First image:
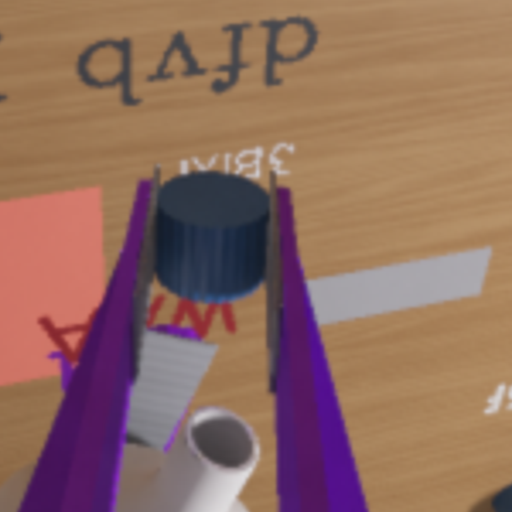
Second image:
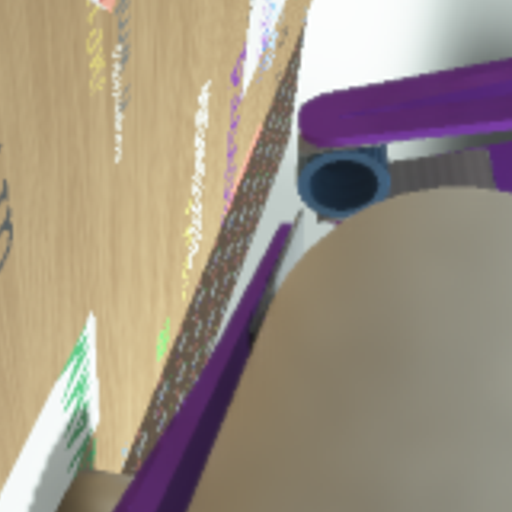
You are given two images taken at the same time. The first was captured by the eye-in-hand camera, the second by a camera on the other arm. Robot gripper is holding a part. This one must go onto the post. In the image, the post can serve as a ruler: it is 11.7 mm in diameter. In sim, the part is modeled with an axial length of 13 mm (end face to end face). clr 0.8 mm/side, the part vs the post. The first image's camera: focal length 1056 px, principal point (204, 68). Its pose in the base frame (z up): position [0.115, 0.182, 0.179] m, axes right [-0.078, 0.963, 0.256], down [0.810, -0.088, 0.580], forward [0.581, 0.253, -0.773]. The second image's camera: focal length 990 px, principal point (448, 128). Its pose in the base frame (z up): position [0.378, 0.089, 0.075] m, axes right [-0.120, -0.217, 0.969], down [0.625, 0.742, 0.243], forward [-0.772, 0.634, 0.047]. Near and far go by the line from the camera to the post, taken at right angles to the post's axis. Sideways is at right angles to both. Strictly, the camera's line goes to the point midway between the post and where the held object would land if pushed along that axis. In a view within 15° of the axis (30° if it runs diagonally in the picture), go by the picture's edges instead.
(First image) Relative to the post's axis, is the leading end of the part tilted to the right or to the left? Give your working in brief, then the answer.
Leading end at (209, 270)
10 mm back along its center line: (212, 216)
If it were straight, that would be at (232, 225)
The difference has a component of 21.8 px to the left
At about 6.42 px/mm, that's 21.8 / 6.42 = 3.4 mm
Its rear end leans asin(3.4 / 10) = 20° that way, so its leading end points to the right
Answer: right
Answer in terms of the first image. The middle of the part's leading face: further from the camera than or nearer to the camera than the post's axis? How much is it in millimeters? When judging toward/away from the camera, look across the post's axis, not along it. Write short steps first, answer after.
The first image: leading end at (209, 270), post at (222, 438)
The second image: leading end at (343, 185), post at (471, 230)
Let g be the gap along the axis, d the offset away from the first image's camera, and s the offset to the right in the first image
s ≈ -13.7 mm
In the first image it looks 20.7 mm out along the axis: 0.7 g + 0.72 d + 0.04 s = 20.7
In the second image it looks -25.2 mm across the axis (right is positive): -0.9 d + 0.43 s = -25.2
Solving: g = 8.3 mm, d = 21.5 mm
Answer: 21.5 mm further
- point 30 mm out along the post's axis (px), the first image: (304, 295)
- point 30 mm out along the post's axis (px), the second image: (476, 163)
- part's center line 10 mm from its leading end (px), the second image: (342, 151)
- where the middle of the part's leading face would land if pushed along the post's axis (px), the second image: (336, 206)
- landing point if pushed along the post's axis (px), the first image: (190, 307)
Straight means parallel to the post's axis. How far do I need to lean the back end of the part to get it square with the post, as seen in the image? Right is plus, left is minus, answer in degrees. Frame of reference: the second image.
12°
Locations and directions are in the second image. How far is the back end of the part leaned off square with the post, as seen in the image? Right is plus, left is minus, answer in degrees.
-12°
